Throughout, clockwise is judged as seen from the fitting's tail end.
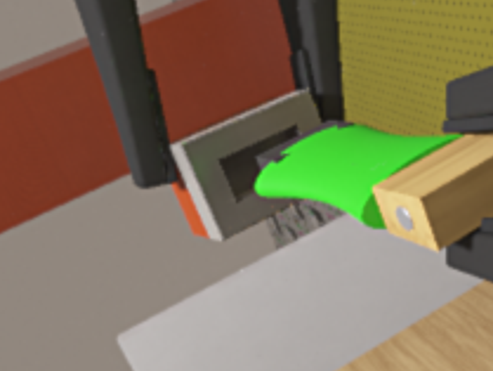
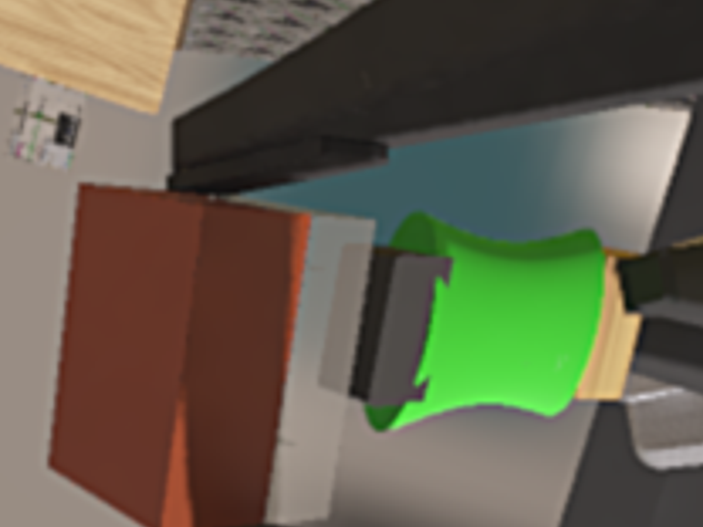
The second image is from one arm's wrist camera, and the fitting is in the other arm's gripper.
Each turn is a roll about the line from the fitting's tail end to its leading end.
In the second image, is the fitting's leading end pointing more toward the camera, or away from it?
Toward
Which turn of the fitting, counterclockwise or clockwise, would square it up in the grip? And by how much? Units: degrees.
Clockwise, 26°
